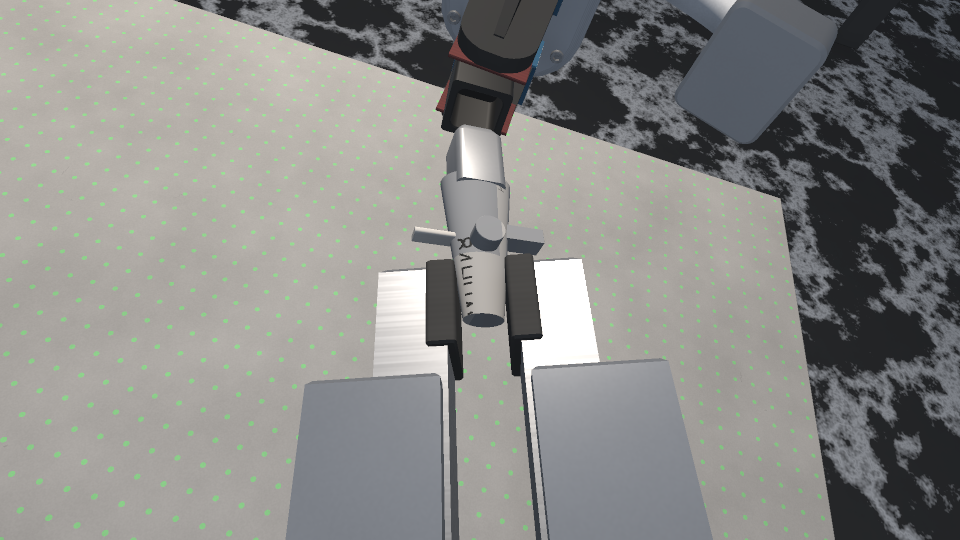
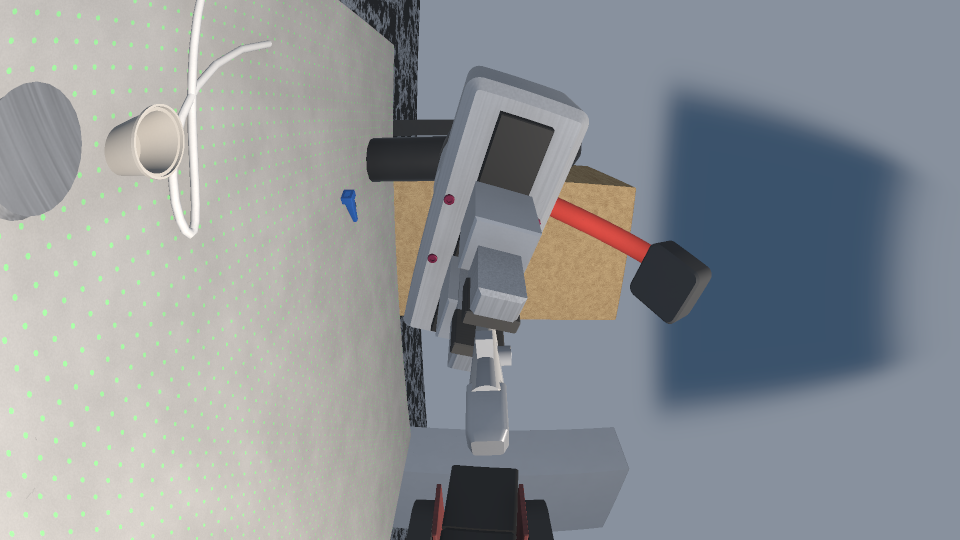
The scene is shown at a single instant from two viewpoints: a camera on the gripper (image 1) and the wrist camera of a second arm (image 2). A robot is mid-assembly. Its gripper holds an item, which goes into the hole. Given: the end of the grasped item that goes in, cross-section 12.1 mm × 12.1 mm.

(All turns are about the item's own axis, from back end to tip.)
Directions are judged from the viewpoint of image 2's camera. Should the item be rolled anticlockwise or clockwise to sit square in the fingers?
clockwise

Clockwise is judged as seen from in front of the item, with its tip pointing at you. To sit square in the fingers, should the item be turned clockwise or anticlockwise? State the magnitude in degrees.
20 degrees clockwise

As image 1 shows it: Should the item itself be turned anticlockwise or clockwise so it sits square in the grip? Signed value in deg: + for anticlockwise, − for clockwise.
20
